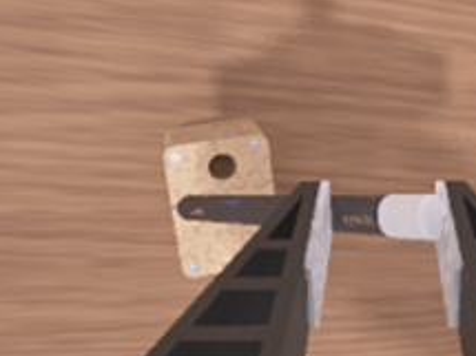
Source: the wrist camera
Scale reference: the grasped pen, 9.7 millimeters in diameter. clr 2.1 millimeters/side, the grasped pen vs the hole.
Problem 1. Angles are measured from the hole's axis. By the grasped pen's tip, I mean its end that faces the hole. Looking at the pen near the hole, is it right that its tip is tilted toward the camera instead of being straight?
No
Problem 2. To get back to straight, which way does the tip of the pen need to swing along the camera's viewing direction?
Toward the camera
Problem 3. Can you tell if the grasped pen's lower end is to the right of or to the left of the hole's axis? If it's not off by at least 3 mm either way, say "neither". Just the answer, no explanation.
Left
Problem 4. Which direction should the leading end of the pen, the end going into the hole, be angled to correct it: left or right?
right
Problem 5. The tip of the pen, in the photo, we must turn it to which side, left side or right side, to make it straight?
right
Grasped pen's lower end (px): (172, 207)
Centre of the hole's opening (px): (222, 166)
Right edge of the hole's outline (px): (236, 164)
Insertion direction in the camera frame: [-0.32, -0.21, 0.92]
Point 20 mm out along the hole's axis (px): (225, 178)
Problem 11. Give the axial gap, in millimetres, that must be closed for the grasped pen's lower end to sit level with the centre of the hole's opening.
Unclear at this size: about 46 to 76 mm. A closer look would settle it.
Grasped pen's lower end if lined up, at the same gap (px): (232, 200)
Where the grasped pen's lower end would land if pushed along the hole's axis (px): (173, 171)
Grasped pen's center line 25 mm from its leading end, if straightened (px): (172, 230)
